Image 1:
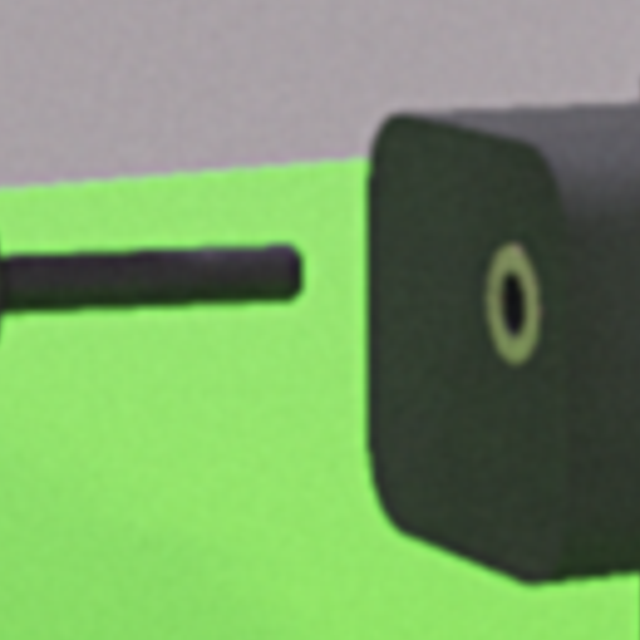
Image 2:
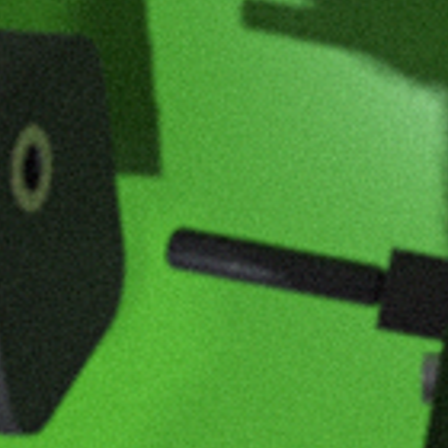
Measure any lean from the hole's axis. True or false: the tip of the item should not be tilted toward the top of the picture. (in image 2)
True
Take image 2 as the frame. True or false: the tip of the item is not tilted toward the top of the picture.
False
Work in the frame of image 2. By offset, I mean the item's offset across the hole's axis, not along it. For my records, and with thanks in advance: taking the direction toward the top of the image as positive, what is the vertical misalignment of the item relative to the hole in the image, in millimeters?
-9.6 mm
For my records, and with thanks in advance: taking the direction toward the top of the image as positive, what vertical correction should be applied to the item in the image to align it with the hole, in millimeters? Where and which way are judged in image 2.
+9.6 mm
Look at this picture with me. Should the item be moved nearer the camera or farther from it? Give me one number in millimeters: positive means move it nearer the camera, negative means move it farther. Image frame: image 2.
+1.3 mm
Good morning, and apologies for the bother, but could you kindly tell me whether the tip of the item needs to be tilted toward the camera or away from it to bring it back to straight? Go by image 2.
Away
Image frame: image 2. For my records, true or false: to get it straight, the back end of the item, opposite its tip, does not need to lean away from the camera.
True
